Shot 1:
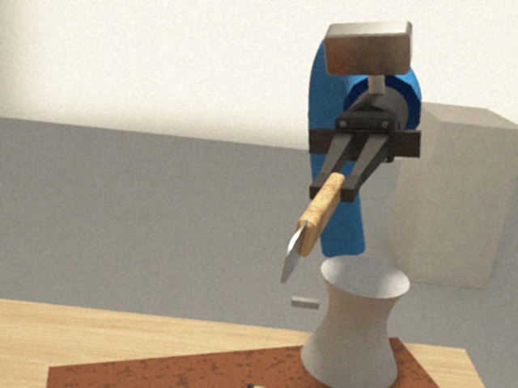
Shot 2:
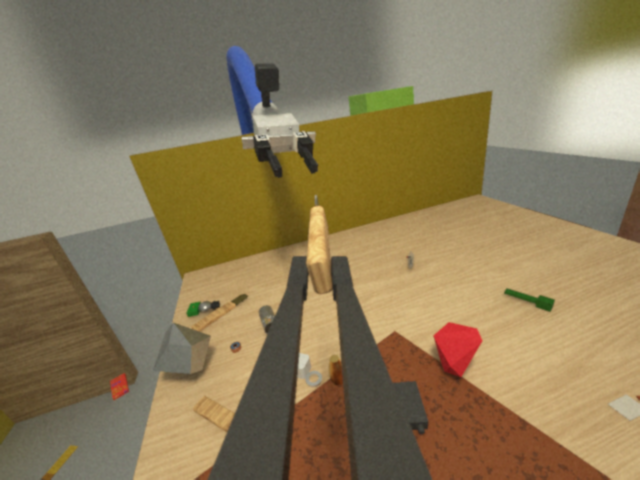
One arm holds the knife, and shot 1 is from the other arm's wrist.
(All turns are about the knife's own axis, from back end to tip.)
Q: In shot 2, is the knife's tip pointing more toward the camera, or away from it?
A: away

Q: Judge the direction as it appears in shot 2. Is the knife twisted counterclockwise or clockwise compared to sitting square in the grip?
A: counterclockwise

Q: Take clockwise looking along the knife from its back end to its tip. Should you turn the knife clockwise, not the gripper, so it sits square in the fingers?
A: yes

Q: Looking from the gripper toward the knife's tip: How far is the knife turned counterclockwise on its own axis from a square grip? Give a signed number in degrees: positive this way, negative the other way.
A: 13
